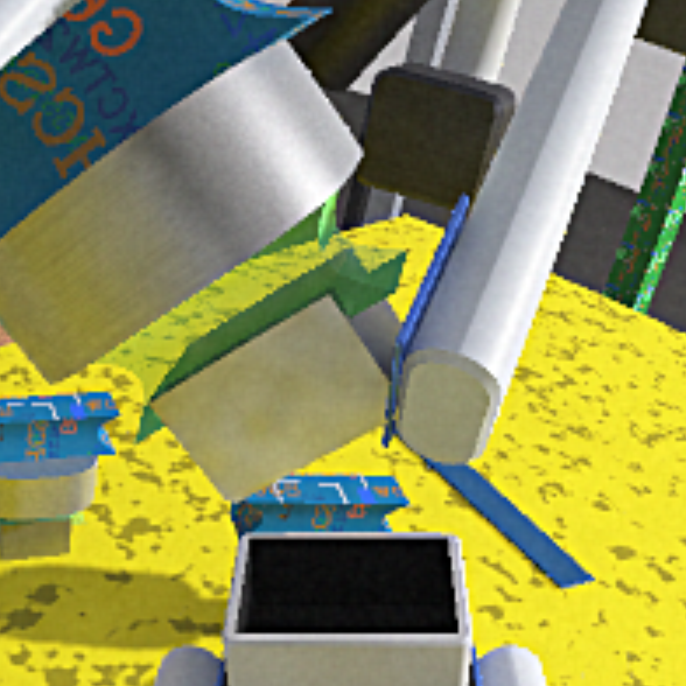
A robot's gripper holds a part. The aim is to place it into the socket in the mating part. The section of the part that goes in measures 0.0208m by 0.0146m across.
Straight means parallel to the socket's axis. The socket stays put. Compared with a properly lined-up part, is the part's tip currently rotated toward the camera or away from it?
The tip is rotated 7° toward the camera.

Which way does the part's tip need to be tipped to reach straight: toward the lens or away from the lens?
Away from the lens, by 7°.

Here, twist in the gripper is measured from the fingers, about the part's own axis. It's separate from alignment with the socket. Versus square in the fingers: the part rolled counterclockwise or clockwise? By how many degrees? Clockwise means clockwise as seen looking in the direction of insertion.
Counterclockwise, 13°

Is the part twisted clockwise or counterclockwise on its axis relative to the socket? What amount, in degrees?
Clockwise, 6°

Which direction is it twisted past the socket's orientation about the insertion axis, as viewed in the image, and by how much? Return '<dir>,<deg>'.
clockwise,6

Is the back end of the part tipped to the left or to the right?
left

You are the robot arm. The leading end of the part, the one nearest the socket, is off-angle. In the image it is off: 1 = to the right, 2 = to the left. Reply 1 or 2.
1

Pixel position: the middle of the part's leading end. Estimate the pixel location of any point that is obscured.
(328, 426)

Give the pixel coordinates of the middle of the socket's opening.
(348, 582)

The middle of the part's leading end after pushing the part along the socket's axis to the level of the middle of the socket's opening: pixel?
(331, 582)

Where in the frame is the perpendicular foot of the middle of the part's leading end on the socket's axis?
(346, 426)

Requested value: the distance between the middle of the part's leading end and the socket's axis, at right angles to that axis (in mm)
1.8 mm
